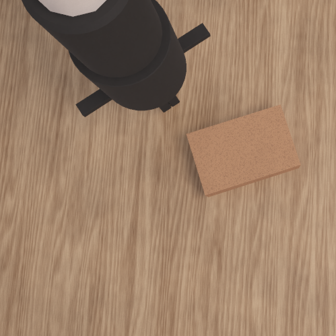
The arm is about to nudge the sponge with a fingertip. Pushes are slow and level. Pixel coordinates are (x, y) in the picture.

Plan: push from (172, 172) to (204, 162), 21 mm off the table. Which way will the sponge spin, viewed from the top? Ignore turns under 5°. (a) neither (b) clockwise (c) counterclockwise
a

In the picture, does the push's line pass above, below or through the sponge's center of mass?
Through it

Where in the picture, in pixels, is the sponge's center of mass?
(243, 151)
